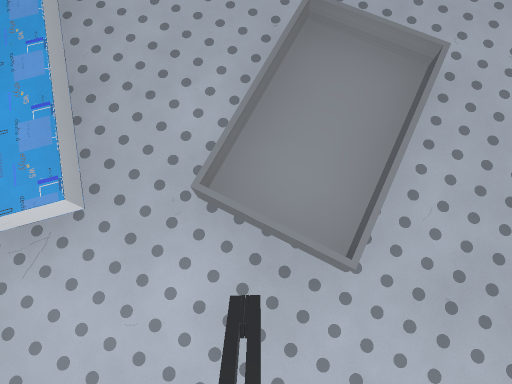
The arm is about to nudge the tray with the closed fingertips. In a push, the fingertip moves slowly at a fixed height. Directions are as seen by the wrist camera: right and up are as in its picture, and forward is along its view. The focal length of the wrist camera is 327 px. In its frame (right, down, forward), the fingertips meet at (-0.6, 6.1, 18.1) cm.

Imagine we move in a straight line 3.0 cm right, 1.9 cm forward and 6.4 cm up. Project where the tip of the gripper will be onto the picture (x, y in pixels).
(295, 185)

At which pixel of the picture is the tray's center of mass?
(323, 123)

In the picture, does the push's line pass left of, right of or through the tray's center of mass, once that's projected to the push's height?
Through it

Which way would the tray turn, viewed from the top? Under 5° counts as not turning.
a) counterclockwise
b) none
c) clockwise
b

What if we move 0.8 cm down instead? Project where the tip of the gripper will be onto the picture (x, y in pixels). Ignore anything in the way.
(245, 315)

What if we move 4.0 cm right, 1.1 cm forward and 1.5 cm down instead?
(313, 320)

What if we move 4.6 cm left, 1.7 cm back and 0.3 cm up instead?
(152, 307)
